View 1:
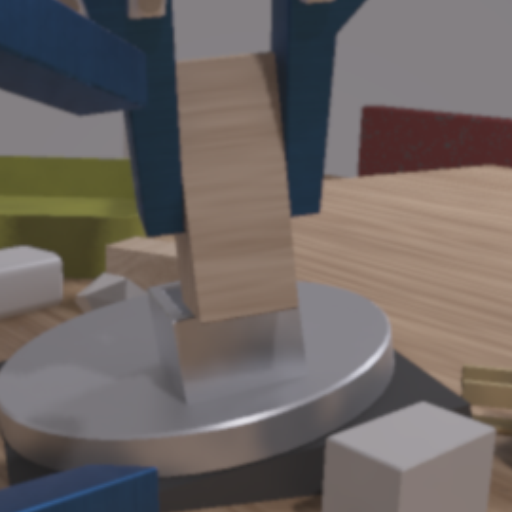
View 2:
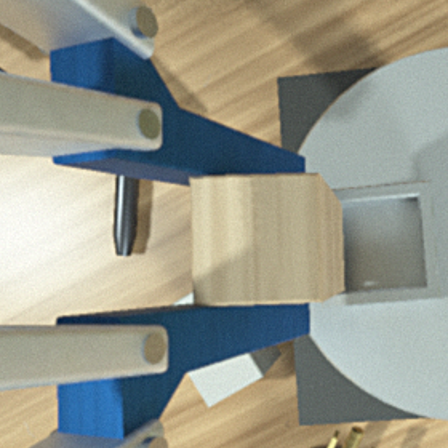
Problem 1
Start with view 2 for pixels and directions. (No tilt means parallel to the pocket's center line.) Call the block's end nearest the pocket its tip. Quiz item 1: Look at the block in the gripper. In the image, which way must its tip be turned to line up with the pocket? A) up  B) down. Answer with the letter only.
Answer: B
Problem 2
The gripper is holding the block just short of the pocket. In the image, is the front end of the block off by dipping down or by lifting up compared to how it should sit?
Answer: up
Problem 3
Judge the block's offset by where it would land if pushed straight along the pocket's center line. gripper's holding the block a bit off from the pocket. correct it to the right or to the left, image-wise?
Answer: to the right
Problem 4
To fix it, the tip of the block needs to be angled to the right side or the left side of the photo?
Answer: It needs to be angled to the right side.
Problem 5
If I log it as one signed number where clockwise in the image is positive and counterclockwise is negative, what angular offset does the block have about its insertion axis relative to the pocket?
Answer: 3°
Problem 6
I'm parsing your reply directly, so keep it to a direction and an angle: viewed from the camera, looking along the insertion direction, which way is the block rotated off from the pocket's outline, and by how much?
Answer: clockwise 3°
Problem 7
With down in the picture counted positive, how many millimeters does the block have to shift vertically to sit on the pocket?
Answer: -1.2 mm
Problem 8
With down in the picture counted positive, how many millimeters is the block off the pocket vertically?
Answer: 1.2 mm
